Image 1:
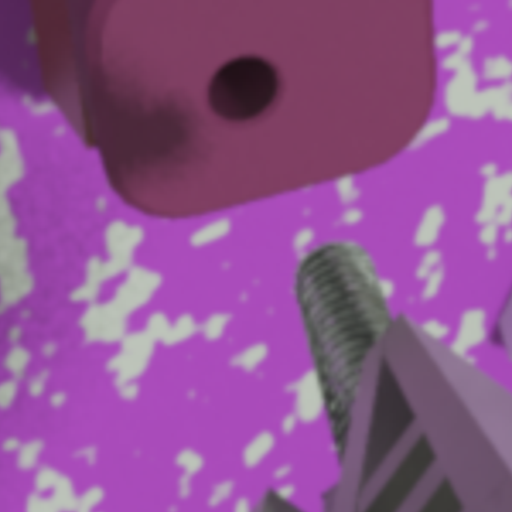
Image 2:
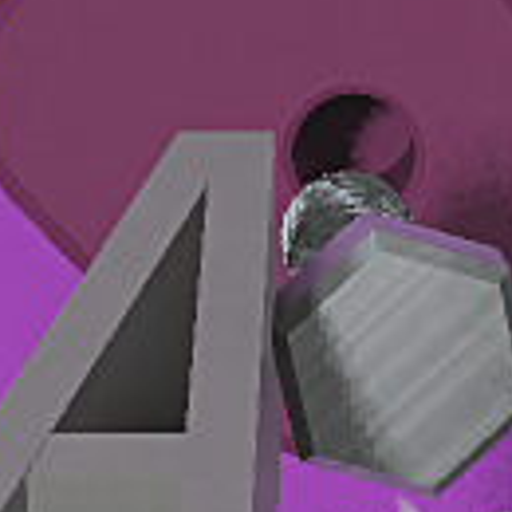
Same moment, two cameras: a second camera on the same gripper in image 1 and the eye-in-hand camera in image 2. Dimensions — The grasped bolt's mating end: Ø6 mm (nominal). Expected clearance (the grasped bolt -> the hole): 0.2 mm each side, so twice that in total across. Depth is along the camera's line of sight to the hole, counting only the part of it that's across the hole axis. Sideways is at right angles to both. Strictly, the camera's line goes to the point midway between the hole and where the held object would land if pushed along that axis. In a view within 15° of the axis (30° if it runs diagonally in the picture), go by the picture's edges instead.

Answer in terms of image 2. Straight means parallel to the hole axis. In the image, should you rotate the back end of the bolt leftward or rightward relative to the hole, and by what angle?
Leftward, 6°
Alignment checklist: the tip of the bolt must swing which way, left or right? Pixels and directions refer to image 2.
right
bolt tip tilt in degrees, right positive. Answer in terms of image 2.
-6
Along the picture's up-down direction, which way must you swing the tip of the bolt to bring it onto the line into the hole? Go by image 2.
Downward
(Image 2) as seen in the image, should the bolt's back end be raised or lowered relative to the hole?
it should be raised.
